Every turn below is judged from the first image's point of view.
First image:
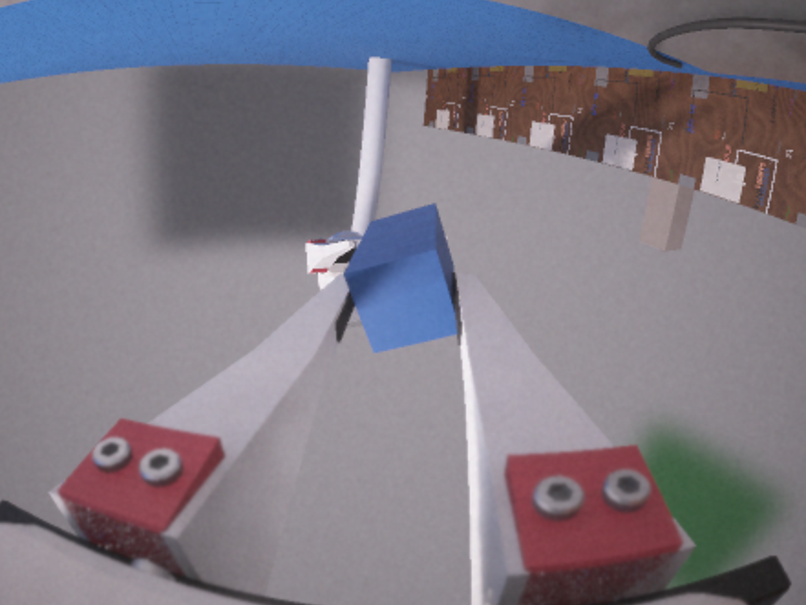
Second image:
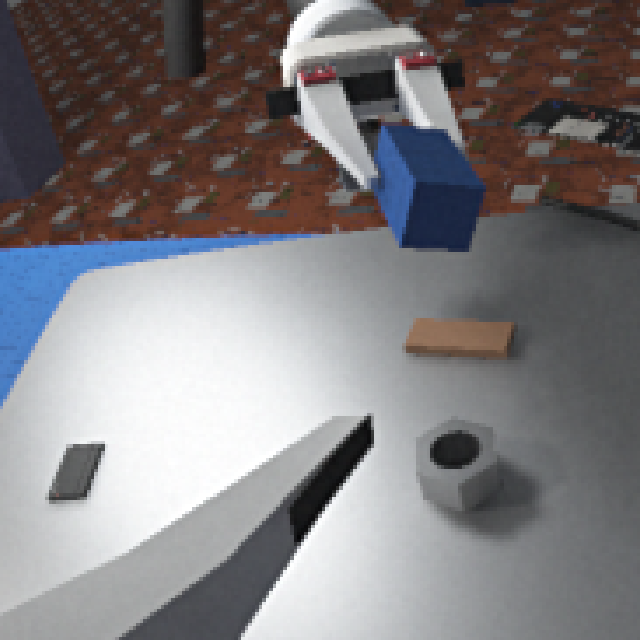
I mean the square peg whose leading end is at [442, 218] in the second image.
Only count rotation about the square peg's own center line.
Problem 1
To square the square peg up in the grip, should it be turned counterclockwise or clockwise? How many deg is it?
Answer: 16 deg clockwise

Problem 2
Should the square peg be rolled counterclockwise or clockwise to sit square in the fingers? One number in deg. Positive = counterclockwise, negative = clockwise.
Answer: -16

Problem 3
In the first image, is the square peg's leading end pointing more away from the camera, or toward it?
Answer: Away

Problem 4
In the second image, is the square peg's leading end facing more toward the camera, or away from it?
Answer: Toward
